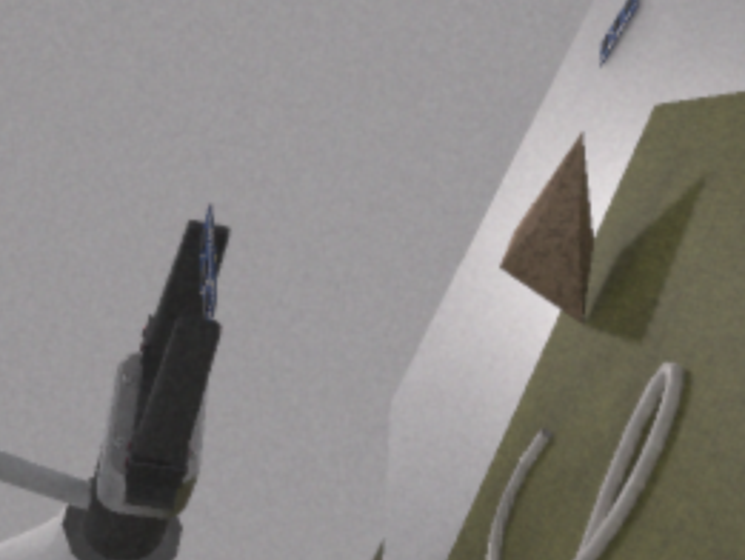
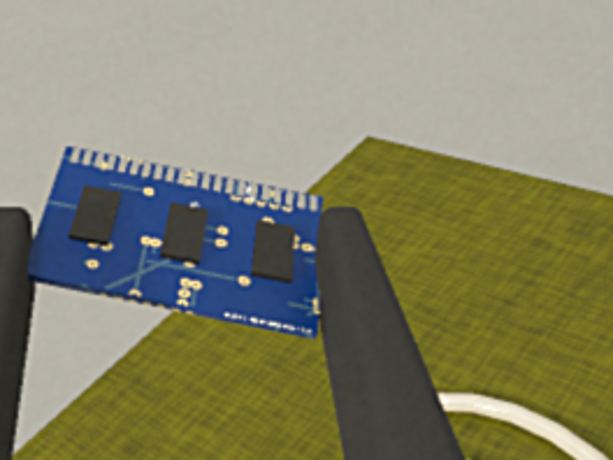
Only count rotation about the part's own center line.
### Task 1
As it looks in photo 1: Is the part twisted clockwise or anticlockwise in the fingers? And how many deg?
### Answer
anticlockwise, 7.8 degrees
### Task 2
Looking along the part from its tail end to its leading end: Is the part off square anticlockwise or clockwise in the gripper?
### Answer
clockwise
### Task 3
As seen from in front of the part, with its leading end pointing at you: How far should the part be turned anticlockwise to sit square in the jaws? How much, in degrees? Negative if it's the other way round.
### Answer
-7.8
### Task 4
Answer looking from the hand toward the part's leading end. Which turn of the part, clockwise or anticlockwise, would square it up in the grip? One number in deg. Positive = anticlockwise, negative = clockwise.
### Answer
+7.8
